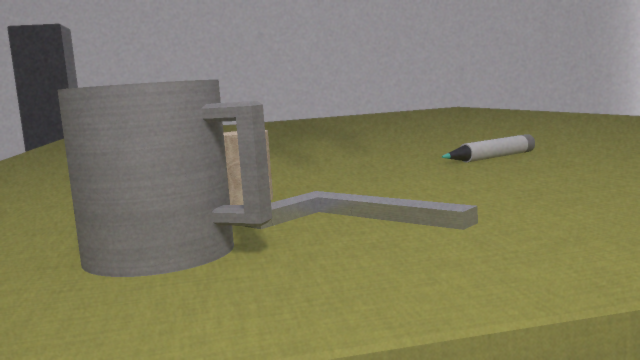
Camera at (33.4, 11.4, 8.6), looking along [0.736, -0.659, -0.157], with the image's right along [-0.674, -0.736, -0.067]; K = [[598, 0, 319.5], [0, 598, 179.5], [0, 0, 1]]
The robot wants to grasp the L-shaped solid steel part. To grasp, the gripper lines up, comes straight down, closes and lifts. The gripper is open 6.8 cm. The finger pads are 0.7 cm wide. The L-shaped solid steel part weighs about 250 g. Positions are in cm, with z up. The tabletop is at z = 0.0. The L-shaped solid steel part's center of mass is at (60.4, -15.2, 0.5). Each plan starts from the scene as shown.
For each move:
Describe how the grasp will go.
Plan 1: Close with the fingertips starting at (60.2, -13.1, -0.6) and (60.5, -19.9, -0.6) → A finger hits the table on the way in.
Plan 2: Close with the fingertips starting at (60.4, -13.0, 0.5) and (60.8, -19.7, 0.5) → It's held firmly, and lifts cleanly.
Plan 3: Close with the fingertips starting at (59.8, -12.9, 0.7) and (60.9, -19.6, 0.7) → It's held firmly, and lifts cleanly.
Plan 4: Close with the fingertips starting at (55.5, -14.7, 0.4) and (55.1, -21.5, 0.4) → It swings in the fingers, since they grip too far from its center of mass.
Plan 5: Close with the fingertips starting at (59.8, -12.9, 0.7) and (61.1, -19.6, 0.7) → It's held firmly, and lifts cleanly.
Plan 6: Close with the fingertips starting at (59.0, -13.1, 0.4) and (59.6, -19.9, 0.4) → It's held firmly, and lifts cleanly.
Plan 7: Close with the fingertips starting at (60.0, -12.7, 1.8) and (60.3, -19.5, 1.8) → The fingers miss it, and close on air.
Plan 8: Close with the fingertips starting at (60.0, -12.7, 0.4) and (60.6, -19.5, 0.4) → It's held firmly, and lifts cleanly.
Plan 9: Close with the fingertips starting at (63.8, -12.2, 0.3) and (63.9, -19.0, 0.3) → A finger hits the L-shaped solid steel part on the way in.
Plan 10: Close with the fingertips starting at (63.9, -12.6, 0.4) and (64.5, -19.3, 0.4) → A finger hits the L-shaped solid steel part on the way in.
